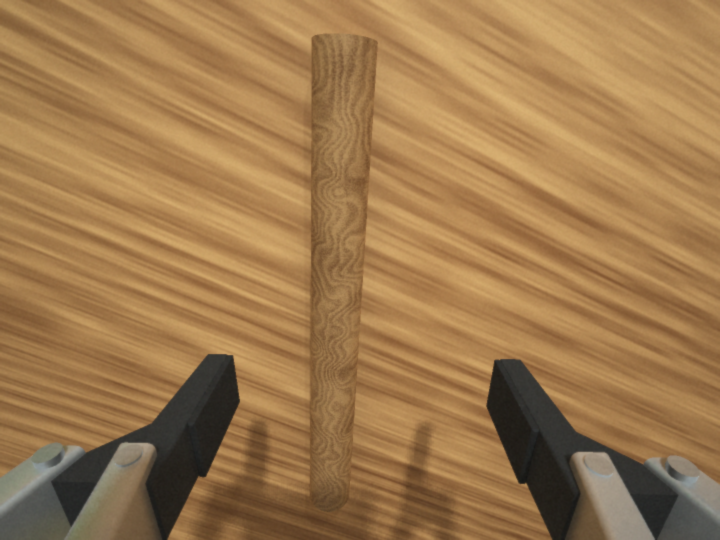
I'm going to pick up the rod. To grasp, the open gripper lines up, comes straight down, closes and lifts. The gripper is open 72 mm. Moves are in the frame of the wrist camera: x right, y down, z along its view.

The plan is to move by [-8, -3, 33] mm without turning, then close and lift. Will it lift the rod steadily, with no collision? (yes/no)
no
